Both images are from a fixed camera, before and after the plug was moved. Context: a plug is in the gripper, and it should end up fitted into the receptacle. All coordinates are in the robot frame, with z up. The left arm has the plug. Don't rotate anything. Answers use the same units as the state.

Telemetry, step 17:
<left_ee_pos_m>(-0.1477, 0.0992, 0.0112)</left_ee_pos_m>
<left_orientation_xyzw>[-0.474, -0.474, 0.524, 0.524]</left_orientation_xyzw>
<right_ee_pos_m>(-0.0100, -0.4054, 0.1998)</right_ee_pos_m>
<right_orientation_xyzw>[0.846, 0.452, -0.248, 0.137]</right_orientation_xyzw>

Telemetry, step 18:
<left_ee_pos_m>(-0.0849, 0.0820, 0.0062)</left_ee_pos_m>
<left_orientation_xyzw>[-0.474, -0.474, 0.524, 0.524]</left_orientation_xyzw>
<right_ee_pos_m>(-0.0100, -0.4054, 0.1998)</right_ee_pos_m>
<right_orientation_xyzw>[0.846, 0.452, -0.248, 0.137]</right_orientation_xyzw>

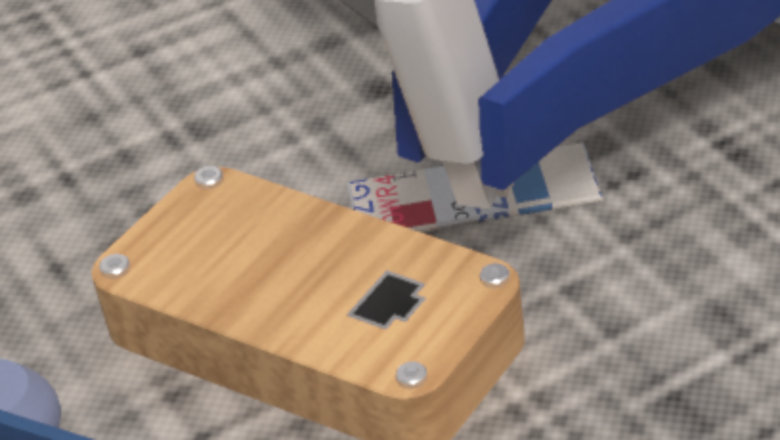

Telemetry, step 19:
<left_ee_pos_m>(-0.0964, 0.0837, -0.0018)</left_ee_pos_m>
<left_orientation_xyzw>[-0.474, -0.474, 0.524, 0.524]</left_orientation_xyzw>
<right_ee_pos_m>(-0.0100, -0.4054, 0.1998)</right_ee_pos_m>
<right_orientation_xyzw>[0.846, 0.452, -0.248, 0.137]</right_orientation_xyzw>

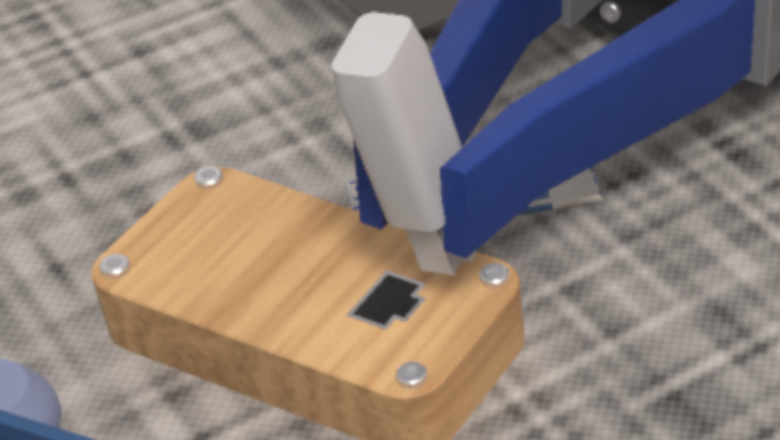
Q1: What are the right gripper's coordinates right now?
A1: (-0.0100, -0.4054, 0.1998)

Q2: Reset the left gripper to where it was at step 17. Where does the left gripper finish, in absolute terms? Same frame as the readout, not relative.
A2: (-0.1477, 0.0992, 0.0112)
